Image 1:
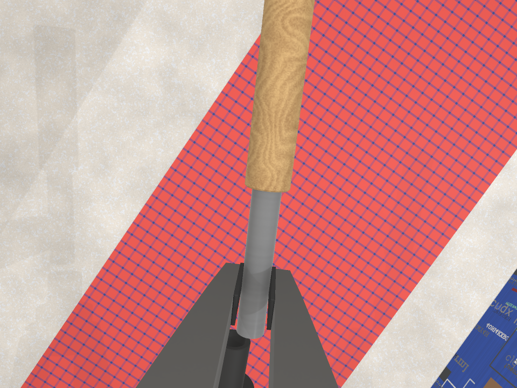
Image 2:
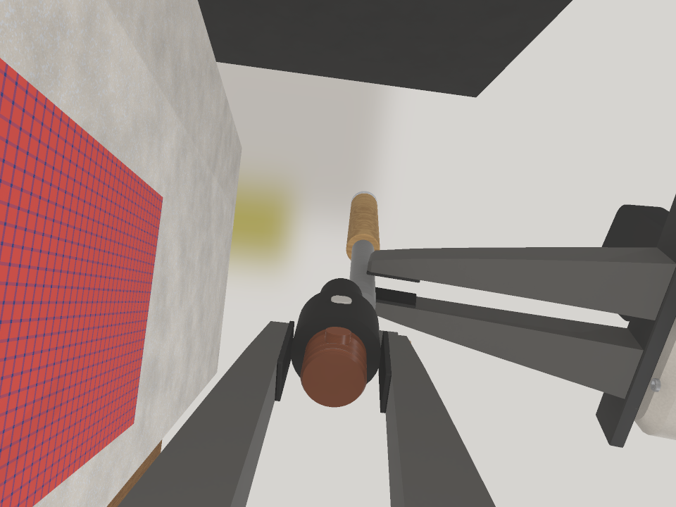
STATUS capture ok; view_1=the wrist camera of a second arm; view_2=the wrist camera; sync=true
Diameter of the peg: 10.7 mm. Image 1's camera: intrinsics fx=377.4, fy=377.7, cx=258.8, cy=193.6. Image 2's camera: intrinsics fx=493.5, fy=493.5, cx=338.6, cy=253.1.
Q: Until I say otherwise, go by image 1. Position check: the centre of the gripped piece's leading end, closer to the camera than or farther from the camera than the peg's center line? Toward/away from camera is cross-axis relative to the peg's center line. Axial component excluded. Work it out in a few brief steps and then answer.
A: Image 1: leading end at [232, 338], peg at [250, 330]
Image 2: leading end at [341, 297], peg at [361, 305]
Let g be the gap along the axis, d the offset away from image 1's camera, and s the offset to the right in image 1
s ≈ -6.7 mm
In image 1 it looks 3.9 mm out along the axis: 0.86 g - 0.51 d - 0.01 s = 3.9
In image 2 it looks -7.3 mm across the axis (right is positive): -0.99 d - 0.11 s = -7.3
Solving: g = 9.3 mm, d = 8.1 mm
=> Farther

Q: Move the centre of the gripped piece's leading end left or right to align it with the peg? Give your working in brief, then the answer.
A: Leading end at [232, 338], peg at [250, 330]
Gap along the axis ≈ 9.2 mm
Pushed straight on, it lands at [234, 318]
Its miss has a component of 16.9 px left
Scale that way ≈ 2.53 px/mm
Offset = 16.9 / 2.53 = 6.7 mm
=> Right
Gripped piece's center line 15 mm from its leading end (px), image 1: [226, 371]
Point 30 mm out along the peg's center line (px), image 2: [360, 349]
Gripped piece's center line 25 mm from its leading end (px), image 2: [337, 331]
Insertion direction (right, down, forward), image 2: [0.05, -0.37, 0.93]
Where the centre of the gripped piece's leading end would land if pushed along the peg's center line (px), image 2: [342, 286]

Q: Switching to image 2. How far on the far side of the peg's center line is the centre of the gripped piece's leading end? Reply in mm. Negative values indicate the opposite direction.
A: -7.2
